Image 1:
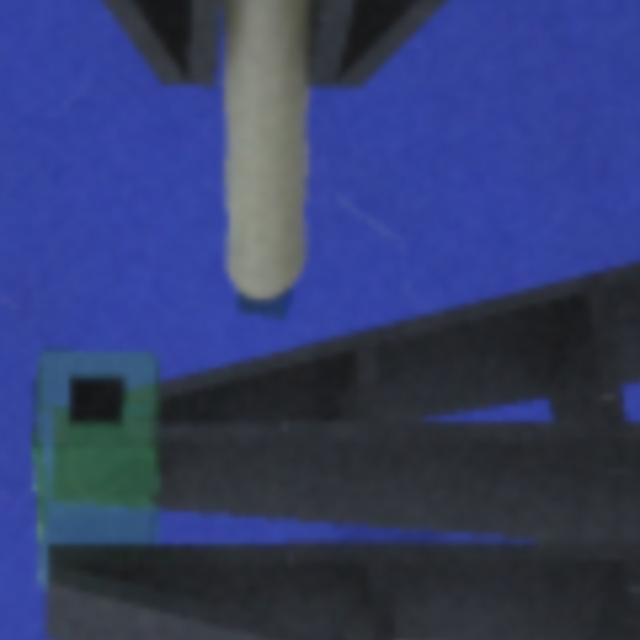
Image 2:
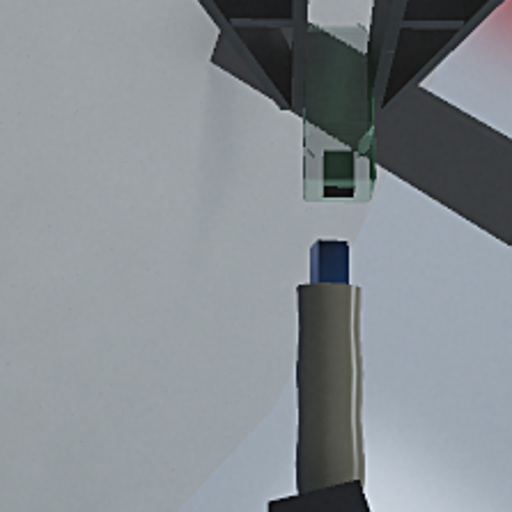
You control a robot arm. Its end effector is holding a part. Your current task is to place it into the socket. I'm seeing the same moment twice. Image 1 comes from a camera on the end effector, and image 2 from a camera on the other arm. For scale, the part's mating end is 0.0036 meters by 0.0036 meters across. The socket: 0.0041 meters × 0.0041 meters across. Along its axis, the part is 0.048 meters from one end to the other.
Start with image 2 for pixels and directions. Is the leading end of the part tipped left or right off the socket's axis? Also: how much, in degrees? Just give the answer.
right, 0.3 deg
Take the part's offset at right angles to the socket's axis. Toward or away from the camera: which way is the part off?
Toward the camera
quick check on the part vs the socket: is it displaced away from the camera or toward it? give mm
toward the camera, 12.4 mm
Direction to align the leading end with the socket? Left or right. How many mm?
right, 1.3 mm
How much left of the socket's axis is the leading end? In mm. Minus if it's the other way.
1.3
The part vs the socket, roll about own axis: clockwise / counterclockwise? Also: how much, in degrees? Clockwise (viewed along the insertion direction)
clockwise, 12.9 deg
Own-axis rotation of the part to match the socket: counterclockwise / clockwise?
counterclockwise
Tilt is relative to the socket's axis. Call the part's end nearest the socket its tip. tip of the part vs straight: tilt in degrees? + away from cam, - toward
-2.8°
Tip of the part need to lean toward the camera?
No
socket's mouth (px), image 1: (96, 399)
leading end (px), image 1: (266, 296)
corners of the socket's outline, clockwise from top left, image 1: (70, 376), (124, 377), (123, 423), (68, 422)
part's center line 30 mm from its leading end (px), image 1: (267, 13)
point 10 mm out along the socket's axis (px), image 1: (95, 324)
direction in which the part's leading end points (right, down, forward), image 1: [0.04, 0.63, 0.78]
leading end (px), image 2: (329, 243)
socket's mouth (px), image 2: (338, 191)
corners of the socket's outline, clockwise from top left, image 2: (324, 186), (355, 186), (353, 197), (322, 197)
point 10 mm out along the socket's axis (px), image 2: (340, 264)
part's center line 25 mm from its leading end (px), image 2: (330, 469)
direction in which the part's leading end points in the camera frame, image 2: [0.01, -0.94, 0.35]
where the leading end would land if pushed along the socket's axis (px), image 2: (328, 157)
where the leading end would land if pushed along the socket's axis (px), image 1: (259, 380)
